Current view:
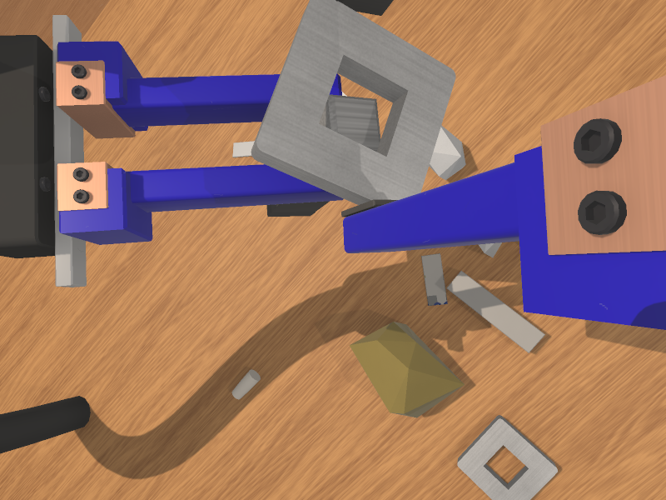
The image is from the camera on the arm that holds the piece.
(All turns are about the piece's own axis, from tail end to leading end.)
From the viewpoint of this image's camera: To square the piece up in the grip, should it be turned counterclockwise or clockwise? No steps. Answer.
Counterclockwise
